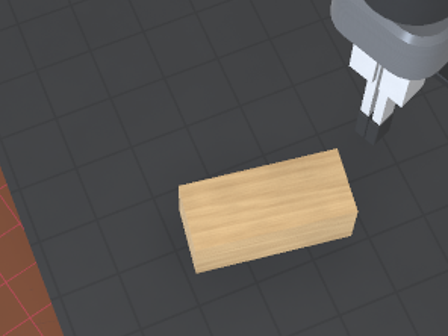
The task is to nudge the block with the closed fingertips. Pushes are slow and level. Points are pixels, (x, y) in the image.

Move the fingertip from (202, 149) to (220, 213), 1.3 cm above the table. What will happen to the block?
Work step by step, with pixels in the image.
In the image, it goes mostly down.
The center of mass is at (266, 211). Projected to the push's height, it's at (265, 215).
The push's line passes left of the center of mass.
Pushing down, left of the center of mass, turns it counterclockwise.
Answer: It slides, and turns counterclockwise by about 20° (seen from above).
